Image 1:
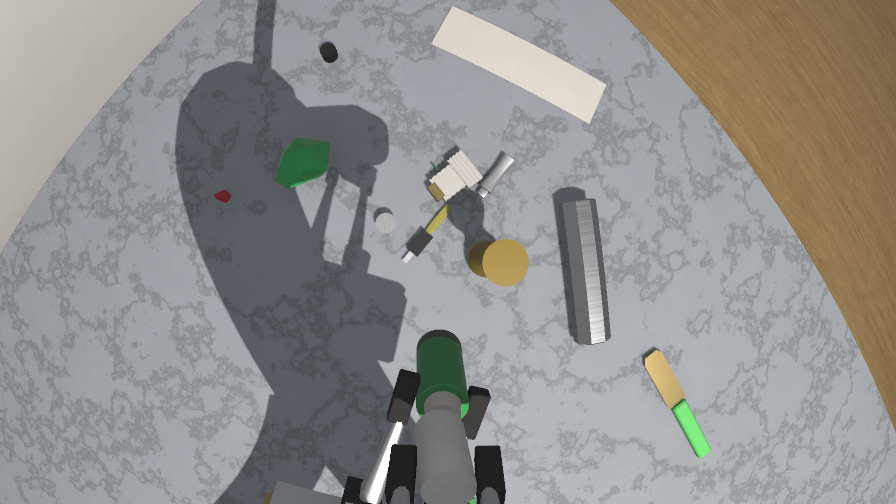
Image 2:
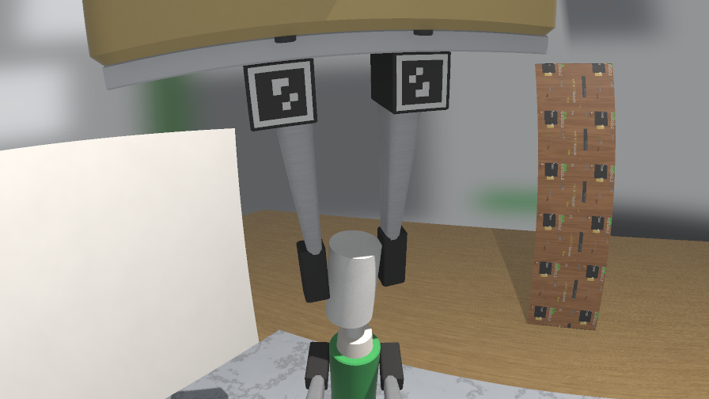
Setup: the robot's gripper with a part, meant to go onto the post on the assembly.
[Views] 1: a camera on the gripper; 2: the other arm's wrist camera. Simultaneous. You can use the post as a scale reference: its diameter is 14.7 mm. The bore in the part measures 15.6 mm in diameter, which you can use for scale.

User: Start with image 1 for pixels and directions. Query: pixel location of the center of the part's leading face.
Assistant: [439, 428]
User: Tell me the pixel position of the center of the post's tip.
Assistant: [443, 427]
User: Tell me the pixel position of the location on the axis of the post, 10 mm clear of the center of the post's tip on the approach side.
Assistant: [445, 444]
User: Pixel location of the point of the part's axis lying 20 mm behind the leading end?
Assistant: [445, 466]
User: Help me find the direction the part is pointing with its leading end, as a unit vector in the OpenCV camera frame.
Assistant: [-0.11, -0.32, 0.94]
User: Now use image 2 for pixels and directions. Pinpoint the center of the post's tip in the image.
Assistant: [355, 322]
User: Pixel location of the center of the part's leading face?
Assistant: [349, 312]
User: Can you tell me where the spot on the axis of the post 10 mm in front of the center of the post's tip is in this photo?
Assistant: [355, 303]
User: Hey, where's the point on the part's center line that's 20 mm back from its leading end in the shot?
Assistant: [352, 271]
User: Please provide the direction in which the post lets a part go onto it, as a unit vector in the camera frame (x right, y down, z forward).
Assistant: [-0.02, 0.89, 0.46]
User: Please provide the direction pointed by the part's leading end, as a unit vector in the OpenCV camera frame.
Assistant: [-0.08, 0.90, 0.44]
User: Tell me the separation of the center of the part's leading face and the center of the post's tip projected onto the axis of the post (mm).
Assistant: 4
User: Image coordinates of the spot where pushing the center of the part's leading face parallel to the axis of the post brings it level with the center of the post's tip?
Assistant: [349, 319]
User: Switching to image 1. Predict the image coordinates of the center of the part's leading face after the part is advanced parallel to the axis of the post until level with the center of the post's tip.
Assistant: [438, 422]
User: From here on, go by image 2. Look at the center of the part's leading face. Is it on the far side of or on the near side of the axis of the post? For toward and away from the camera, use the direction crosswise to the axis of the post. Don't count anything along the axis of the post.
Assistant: far side
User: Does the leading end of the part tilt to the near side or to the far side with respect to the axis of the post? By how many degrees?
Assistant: 1 degree to the near side
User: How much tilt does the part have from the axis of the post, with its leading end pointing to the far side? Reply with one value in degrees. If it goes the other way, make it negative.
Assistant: -1
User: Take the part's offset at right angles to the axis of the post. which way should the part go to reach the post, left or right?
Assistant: right
